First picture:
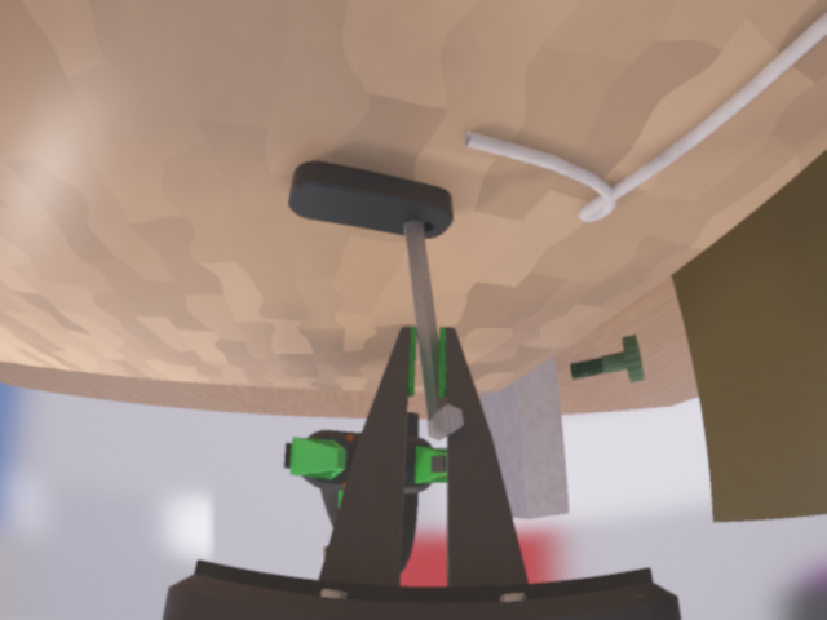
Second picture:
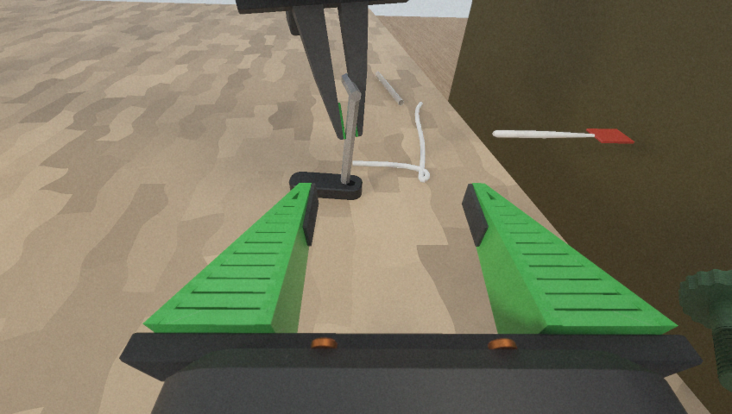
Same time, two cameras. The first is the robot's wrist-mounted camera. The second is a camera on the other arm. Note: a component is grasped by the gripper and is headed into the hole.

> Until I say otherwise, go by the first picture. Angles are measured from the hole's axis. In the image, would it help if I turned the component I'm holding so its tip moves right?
Yes

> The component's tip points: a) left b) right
a

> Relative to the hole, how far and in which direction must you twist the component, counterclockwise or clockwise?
Twist it 19° clockwise.

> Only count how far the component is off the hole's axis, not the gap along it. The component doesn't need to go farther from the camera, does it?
Yes, it does.

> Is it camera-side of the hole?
Yes.

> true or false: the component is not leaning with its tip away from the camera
true

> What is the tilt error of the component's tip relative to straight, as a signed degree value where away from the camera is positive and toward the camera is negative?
-2°
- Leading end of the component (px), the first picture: [413, 224]
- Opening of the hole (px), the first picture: [424, 227]
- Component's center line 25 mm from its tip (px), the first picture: [421, 284]
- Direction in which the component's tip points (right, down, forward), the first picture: [-0.12, -0.93, 0.35]
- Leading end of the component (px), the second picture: [344, 181]
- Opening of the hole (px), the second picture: [350, 183]
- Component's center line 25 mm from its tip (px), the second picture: [347, 156]
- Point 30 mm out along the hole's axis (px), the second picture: [351, 152]
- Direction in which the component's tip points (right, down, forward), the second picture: [-0.14, 0.72, 0.68]
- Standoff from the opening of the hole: 0.5 mm
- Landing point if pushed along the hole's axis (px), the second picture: [344, 182]
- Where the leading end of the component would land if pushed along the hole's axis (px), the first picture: [413, 223]

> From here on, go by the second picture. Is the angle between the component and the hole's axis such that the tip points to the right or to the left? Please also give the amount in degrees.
5° left
